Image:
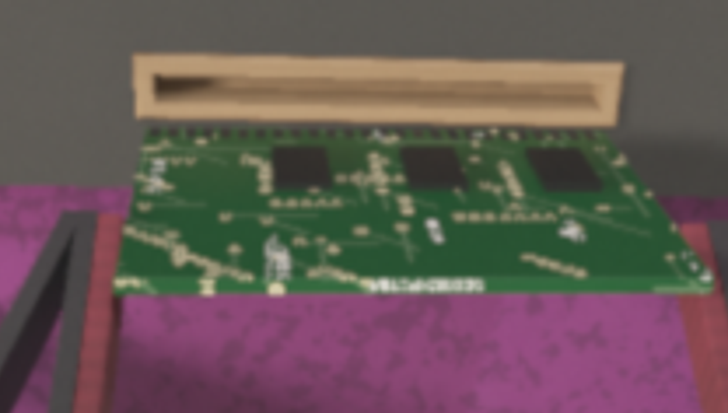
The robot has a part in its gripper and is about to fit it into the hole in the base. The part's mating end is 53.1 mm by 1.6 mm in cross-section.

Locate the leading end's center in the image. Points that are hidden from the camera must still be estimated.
(377, 135)

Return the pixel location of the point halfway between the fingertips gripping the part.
(403, 238)

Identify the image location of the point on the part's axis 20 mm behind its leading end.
(392, 190)

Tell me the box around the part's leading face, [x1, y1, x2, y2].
[152, 127, 597, 143]

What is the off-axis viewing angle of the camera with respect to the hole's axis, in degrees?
19.4

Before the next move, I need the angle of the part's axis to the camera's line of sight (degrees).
16.9

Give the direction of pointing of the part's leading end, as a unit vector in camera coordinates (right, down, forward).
[-0.07, -0.48, 0.88]

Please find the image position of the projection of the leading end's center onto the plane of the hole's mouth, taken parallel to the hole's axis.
(373, 103)

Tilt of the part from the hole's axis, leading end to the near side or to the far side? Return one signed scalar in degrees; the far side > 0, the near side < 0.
+4.3

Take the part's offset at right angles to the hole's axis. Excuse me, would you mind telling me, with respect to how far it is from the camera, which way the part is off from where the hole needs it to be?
Too far from the camera

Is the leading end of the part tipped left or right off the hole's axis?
left

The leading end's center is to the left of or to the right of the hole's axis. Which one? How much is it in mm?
0.9 mm left
